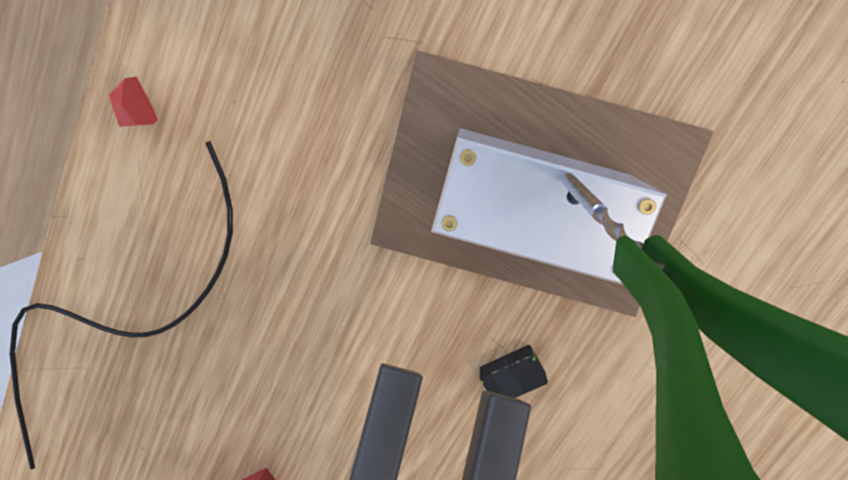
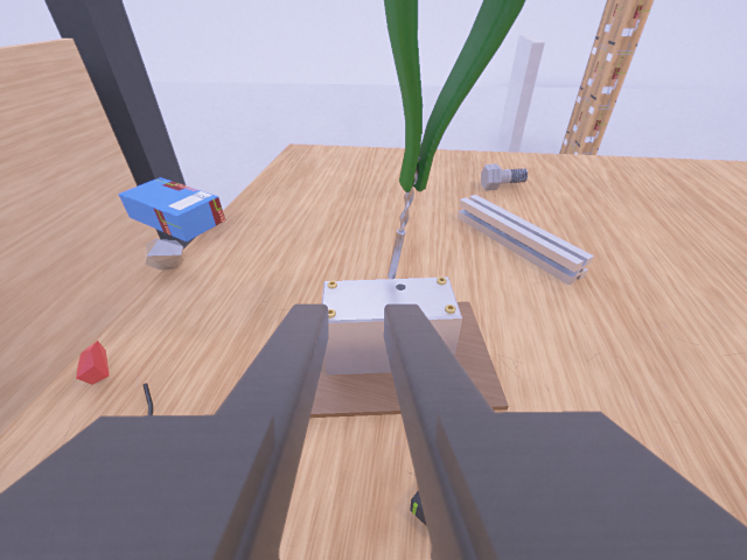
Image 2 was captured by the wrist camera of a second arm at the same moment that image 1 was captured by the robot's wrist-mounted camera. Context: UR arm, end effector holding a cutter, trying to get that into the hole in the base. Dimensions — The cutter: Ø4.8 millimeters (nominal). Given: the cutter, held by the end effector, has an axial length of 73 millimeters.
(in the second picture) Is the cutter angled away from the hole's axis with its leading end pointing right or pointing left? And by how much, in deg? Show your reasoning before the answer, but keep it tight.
Leading end at (391, 277)
50 mm back along its center line: (407, 201)
If it were straight, that would be at (393, 197)
The difference has a component of 14.3 px right
At about 2.04 px/mm, that's 14.3 / 2.04 = 7.0 mm
Its tail end leans asin(7.0 / 50) = 8° that way, so its leading end points left
Answer: Left, 8°
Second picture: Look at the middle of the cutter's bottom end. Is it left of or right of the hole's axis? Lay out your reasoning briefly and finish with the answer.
Leading end at (391, 277), hole at (400, 286)
Gap along the axis ≈ 3.3 mm
Pushed straight in, it lands at (391, 281)
Its miss has a component of 9.8 px left
Scale that way ≈ 1.73 px/mm
Offset = 9.8 / 1.73 = 5.7 mm
Answer: Left
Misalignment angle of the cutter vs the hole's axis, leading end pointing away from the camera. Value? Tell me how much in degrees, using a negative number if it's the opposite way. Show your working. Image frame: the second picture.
Leading end at (391, 277)
50 mm back along its center line: (407, 201)
If it were straight, that would be at (393, 197)
The difference has a component of 3.3 px toward the camera
At about 0.91 px/mm, that's 3.3 / 0.91 = 3.6 mm
Its tail end leans asin(3.6 / 50) = 4° that way, so its leading end points away from the camera
Answer: 4
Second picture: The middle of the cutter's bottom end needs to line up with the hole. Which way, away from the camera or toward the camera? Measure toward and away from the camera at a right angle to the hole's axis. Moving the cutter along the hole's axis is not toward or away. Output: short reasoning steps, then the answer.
The second picture: leading end at (391, 277), hole at (400, 286)
The first picture: leading end at (567, 179), hole at (575, 196)
Let g be the gap along the axis, d the offset away from the second picture's camera, and s the offset to the right in the second picture
s ≈ -5.7 mm
In the second picture it looks 5.5 mm out along the axis: 0.78 g + 0.63 d + 0.01 s = 5.5
In the first picture it looks 2.2 mm across the axis (right is positive): 0.92 d + 0.39 s = 2.2
Solving: g = 3.2 mm, d = 4.8 mm
Answer: Toward
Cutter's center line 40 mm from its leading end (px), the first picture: (608, 222)
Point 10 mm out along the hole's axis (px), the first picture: (581, 202)
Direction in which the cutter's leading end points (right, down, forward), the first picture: [-0.02, -0.39, 0.92]
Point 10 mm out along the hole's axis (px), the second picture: (401, 273)
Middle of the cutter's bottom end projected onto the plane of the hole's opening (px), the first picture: (566, 177)
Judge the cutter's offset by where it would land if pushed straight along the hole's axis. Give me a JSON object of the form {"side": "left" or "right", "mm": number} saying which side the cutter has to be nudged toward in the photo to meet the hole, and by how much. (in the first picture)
{"side": "right", "mm": 3.5}
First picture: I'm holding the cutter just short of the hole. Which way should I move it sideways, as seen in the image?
Right.
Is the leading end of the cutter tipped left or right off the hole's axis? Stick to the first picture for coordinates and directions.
Left
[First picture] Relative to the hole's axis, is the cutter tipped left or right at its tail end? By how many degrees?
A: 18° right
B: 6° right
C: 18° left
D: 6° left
B
